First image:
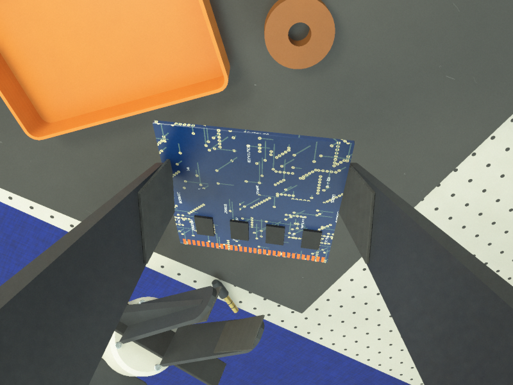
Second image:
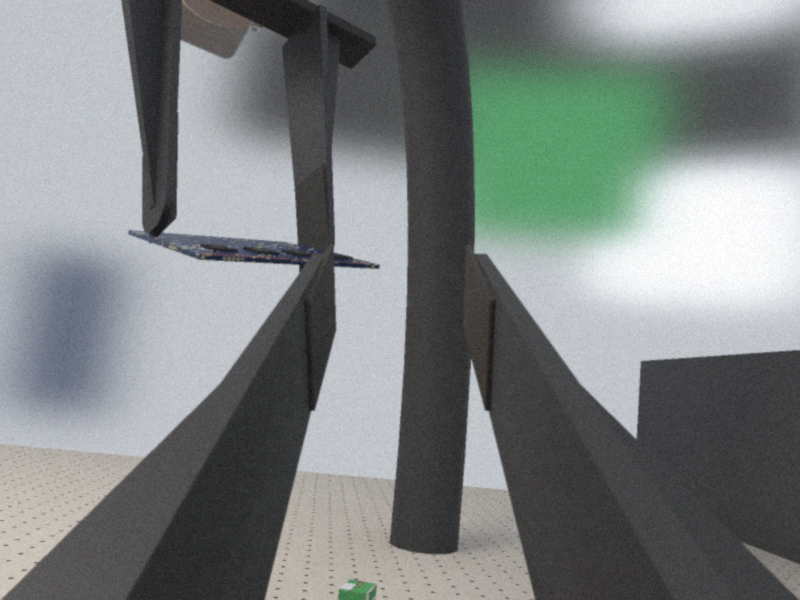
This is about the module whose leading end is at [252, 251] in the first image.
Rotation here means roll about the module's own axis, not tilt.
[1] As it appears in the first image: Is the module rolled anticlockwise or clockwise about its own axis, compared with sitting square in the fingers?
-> Clockwise
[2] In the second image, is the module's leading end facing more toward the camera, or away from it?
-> Toward
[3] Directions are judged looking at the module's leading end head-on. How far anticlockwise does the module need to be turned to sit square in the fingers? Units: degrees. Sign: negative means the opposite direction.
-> -9
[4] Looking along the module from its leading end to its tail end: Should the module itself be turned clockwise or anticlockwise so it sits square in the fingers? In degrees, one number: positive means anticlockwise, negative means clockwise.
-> -9
